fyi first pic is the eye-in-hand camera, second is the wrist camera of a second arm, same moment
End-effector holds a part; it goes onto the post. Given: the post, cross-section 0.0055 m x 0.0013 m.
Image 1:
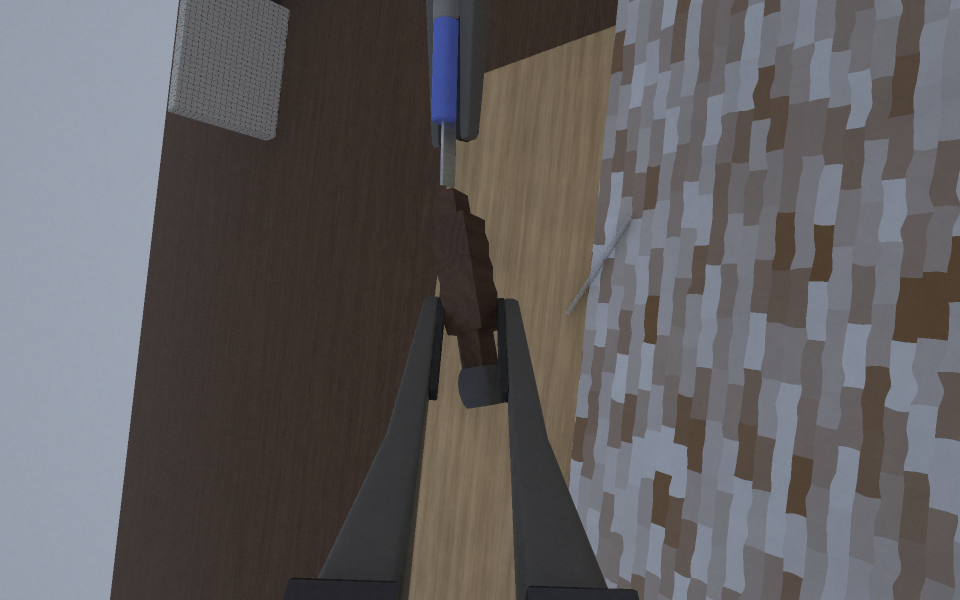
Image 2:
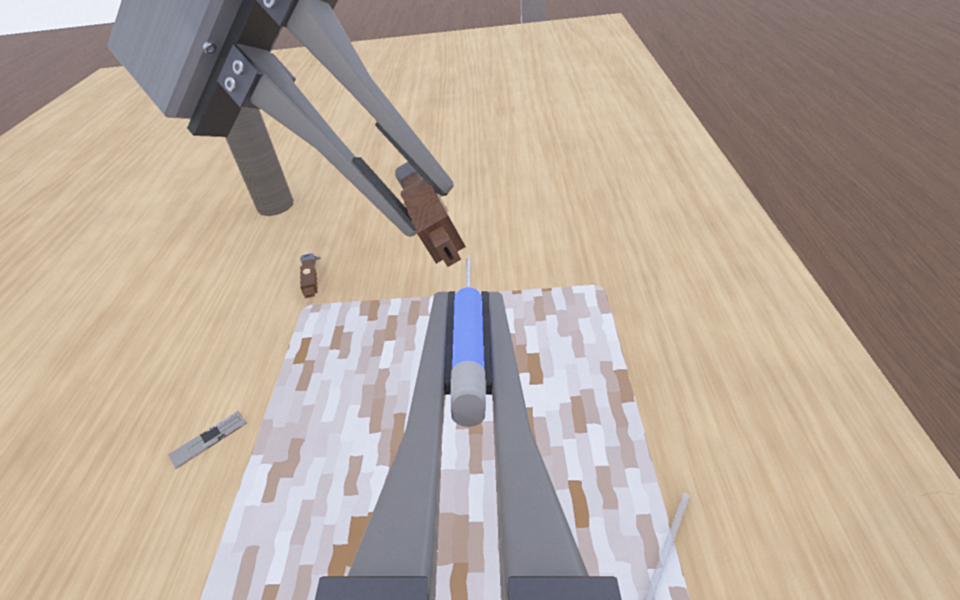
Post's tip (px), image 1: [447, 186]
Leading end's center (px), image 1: [453, 193]
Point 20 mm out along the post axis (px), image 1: [446, 249]
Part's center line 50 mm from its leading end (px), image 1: [478, 356]
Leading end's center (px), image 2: [448, 253]
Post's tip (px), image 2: [468, 265]
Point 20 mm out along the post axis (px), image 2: [468, 233]
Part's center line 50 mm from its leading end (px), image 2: [417, 190]
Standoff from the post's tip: 3 mm
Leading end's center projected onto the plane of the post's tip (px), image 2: [448, 259]
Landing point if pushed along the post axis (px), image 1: [453, 182]
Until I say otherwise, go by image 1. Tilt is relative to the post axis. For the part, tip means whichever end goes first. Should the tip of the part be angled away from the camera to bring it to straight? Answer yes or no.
no
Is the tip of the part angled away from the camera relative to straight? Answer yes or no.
yes
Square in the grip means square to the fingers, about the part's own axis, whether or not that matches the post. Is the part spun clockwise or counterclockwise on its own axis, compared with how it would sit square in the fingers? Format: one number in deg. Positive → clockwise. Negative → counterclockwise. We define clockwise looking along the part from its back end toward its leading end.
-29
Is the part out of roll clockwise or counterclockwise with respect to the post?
Clockwise
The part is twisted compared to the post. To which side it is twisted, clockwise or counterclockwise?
Clockwise
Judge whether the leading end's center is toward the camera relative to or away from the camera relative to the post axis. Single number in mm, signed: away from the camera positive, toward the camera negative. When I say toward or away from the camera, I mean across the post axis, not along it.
-6
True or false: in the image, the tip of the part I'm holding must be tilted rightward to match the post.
True
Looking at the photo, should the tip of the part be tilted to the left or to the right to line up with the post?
To the right.
